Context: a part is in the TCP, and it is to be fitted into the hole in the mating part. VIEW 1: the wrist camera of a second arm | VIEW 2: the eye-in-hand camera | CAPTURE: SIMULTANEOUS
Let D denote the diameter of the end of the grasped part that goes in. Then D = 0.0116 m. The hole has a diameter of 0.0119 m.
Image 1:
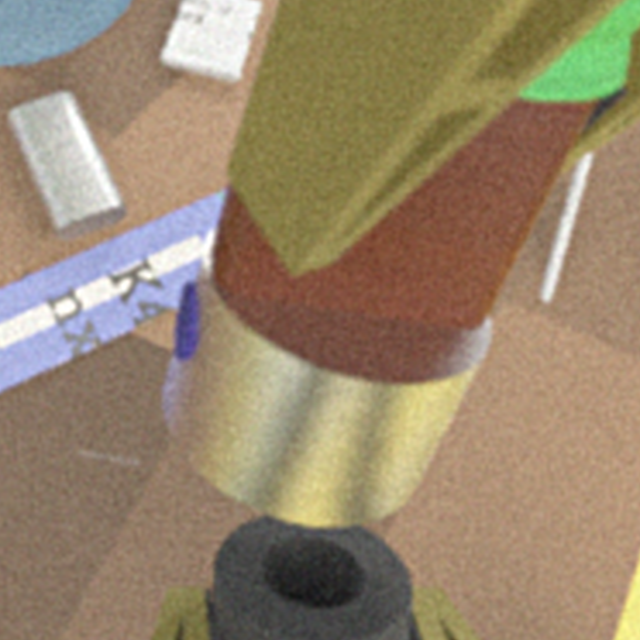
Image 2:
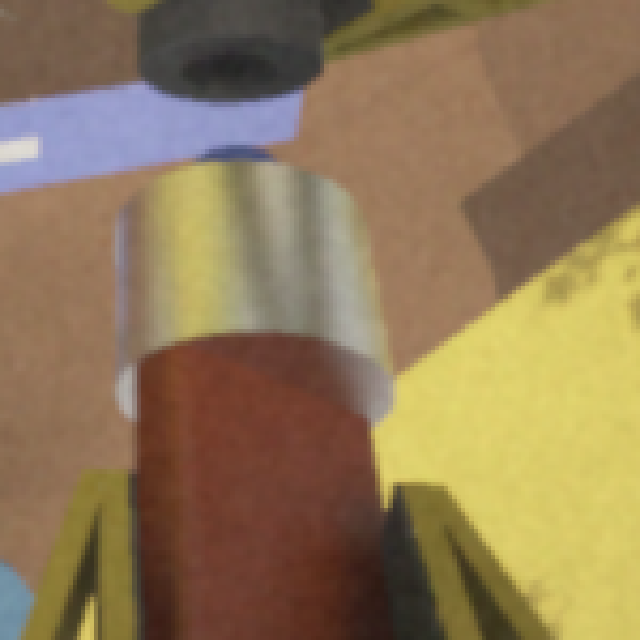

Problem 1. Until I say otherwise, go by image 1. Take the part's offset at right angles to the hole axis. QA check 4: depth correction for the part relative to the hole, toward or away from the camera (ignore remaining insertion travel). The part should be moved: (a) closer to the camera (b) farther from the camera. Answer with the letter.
a

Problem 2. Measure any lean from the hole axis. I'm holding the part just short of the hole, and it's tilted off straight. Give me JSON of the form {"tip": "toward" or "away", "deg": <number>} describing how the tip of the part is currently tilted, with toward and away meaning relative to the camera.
{"tip": "away", "deg": 12}

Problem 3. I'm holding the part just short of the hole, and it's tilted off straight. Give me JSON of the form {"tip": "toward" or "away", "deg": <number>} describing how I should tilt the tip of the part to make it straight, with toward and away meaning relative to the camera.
{"tip": "toward", "deg": 12}

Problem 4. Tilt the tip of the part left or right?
Right

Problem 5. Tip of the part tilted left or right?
Left

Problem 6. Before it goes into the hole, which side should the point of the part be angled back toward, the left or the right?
It should be angled back toward the right.

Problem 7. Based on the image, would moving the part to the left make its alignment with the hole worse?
Yes

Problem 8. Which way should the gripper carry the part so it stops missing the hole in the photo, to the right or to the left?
It should carry it to the right.

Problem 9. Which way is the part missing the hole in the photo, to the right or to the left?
It's missing it to the left.
